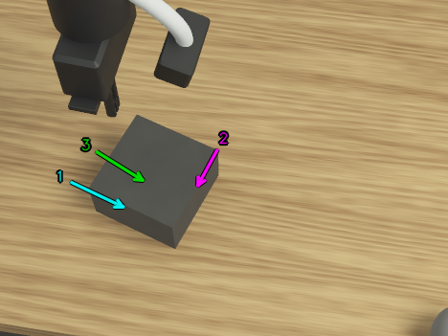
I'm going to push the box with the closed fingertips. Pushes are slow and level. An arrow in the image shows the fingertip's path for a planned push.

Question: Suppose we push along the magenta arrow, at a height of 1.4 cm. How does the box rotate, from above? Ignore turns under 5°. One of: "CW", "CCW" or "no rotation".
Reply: CW
